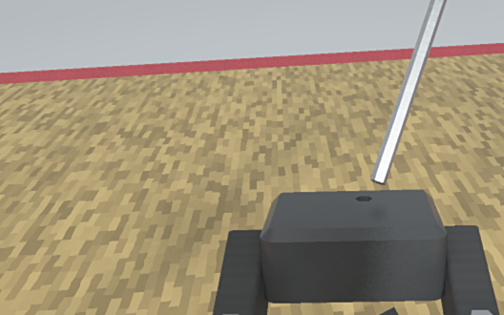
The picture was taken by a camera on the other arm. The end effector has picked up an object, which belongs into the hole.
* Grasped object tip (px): (377,182)
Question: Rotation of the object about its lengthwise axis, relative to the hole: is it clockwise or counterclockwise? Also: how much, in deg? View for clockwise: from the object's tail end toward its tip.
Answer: Can't tell exactly from this view: probably between 3° clockwise and 26° counterclockwise. A closer look or another angle would help.
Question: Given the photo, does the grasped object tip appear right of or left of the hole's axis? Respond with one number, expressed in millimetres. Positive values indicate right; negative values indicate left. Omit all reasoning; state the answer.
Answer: 3.2
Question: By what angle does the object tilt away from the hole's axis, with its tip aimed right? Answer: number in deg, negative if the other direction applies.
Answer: -19
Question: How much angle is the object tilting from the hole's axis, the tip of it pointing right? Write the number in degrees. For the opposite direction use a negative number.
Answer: -19
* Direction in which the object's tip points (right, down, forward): [-0.32, 0.94, -0.12]
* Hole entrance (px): (363,198)
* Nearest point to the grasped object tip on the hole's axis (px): (363,183)
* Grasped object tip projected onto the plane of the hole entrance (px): (377,198)
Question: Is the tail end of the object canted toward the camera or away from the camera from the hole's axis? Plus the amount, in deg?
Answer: Away, 26°
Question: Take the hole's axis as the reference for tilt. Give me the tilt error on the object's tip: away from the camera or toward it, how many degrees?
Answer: Toward the camera, 26°
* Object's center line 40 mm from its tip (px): (430,24)
